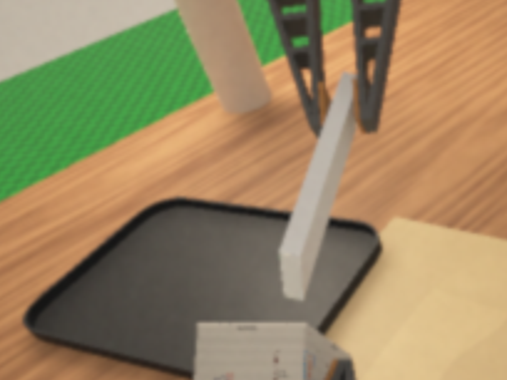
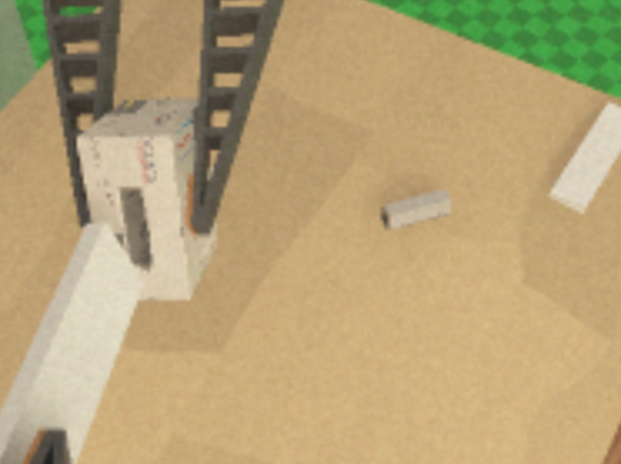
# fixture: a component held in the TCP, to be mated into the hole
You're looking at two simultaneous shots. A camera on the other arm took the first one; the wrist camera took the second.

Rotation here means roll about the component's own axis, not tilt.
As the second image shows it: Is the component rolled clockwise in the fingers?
No

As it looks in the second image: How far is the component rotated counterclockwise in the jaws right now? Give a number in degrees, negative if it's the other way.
19

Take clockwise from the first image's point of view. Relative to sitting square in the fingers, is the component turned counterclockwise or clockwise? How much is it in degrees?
Clockwise, 19°
